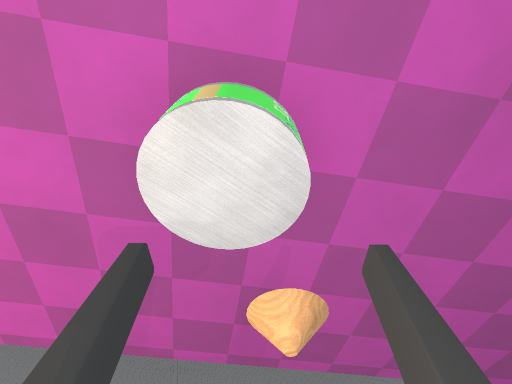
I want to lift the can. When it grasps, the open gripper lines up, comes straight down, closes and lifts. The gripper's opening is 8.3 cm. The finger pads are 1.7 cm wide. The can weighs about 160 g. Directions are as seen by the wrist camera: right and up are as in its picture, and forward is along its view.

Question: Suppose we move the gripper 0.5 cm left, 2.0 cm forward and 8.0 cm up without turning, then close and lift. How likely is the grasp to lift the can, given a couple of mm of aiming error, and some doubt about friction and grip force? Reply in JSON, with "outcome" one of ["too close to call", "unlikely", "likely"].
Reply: {"outcome": "unlikely"}

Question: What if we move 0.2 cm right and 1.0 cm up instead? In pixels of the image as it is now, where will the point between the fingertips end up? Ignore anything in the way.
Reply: (261, 230)

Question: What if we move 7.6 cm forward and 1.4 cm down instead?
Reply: (257, 250)

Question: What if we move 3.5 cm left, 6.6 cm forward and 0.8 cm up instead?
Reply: (201, 218)

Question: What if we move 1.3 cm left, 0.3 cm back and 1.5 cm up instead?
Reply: (223, 218)
